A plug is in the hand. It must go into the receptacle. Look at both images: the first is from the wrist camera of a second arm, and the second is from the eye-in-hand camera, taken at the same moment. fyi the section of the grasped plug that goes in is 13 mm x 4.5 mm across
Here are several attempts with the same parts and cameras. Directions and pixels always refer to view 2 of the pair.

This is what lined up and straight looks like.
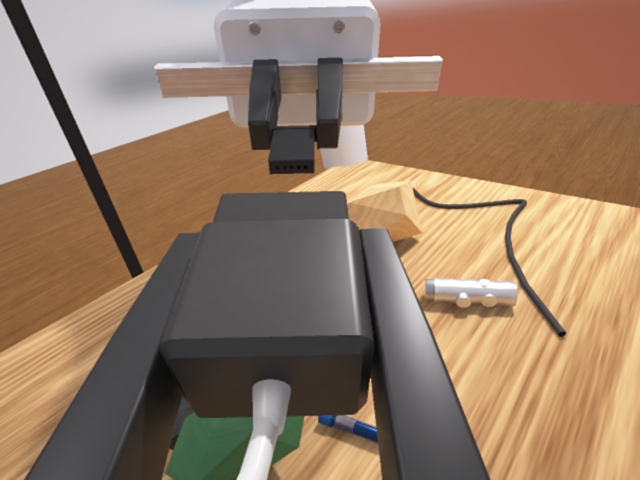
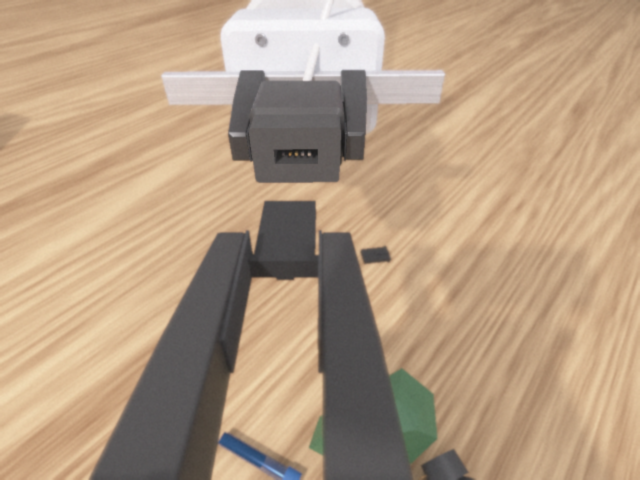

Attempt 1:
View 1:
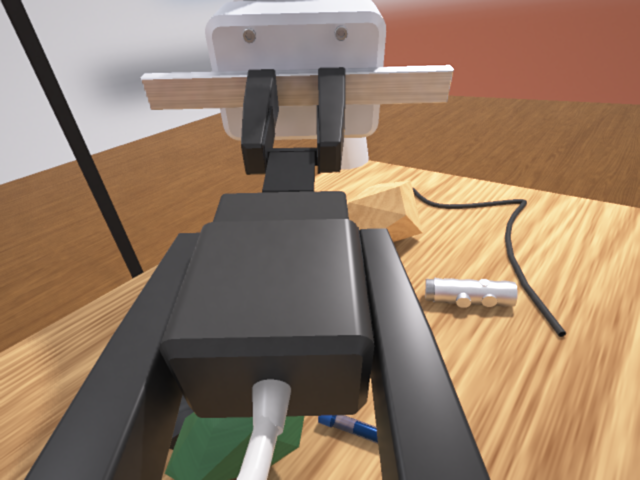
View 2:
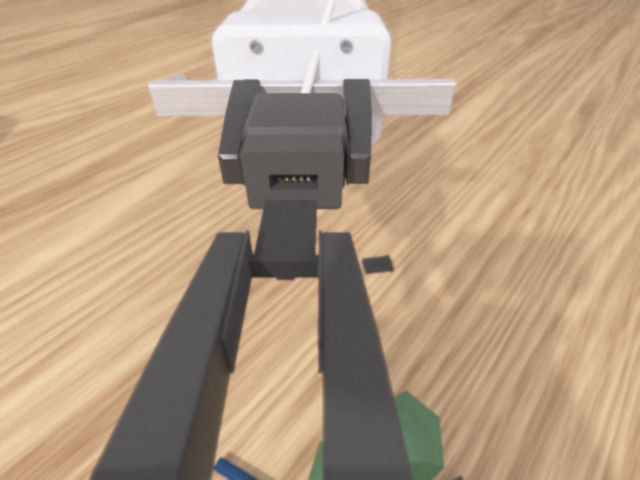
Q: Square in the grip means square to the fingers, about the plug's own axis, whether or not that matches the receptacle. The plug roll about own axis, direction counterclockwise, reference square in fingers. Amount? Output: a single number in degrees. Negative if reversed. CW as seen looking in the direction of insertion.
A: 0
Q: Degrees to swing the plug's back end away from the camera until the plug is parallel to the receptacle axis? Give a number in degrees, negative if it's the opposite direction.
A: 0
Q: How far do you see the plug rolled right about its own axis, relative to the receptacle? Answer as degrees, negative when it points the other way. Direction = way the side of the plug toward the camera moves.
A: 0
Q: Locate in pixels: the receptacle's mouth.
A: [293, 182]
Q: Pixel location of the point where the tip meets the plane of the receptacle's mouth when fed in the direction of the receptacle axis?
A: [294, 182]
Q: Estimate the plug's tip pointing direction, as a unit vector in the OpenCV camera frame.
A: [0.01, -0.66, 0.75]
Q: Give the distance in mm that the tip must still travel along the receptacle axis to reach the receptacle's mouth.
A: 11.3 mm
